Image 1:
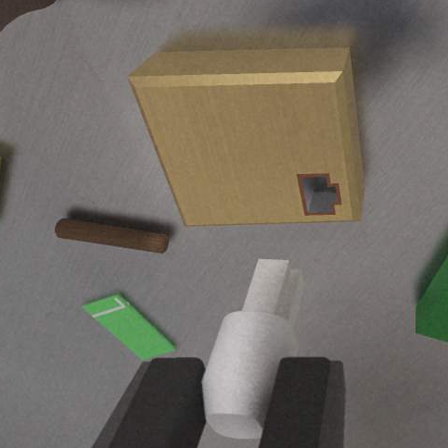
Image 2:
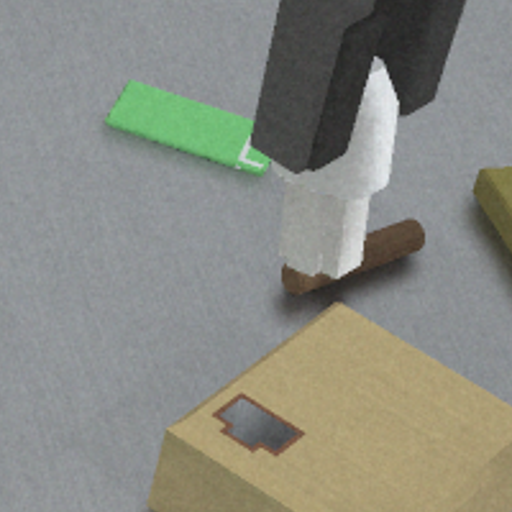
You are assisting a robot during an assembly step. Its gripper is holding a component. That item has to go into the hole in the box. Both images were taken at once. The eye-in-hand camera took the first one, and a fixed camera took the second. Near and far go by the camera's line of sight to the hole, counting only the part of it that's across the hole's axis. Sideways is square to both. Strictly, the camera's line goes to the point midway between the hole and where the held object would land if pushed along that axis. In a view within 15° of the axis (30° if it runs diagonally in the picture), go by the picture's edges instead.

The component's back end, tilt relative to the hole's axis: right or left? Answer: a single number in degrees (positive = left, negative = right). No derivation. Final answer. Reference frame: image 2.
9
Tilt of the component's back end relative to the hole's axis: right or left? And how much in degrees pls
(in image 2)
Left, 9°
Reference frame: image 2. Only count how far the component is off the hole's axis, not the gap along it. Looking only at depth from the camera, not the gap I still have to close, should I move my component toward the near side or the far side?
Toward the near side.
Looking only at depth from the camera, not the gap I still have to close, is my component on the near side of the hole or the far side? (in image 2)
It's on the far side.
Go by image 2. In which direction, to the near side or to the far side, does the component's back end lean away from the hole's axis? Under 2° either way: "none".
Far side
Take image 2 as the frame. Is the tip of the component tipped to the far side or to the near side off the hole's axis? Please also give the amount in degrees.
Near side, 8°
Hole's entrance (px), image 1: [316, 194]
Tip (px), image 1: [278, 274]
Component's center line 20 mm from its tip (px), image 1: [256, 354]
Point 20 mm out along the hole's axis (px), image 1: [305, 239]
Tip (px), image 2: [319, 260]
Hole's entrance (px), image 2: [258, 424]
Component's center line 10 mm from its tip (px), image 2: [326, 204]
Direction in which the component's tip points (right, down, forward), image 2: [-0.04, 0.81, 0.59]
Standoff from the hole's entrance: 33.5 mm
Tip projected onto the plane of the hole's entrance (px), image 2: [274, 417]
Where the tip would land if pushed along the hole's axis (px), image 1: [303, 193]
